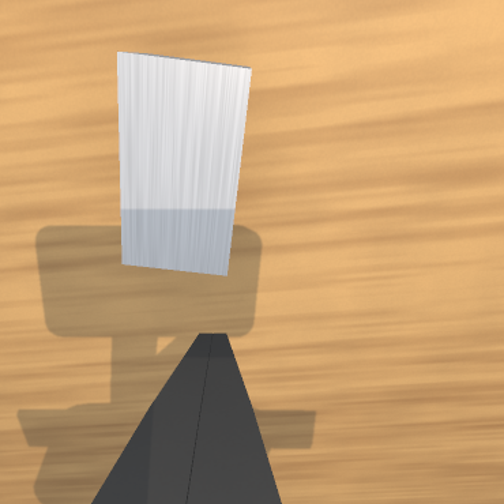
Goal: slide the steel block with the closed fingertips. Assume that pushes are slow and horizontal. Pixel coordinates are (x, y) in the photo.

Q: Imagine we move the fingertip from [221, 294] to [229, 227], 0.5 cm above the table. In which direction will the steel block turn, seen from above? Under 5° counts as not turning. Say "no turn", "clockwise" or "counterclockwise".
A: counterclockwise

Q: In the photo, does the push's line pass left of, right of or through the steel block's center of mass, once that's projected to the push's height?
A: Right of it

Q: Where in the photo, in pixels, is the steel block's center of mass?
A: [186, 164]

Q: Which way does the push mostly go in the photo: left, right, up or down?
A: up
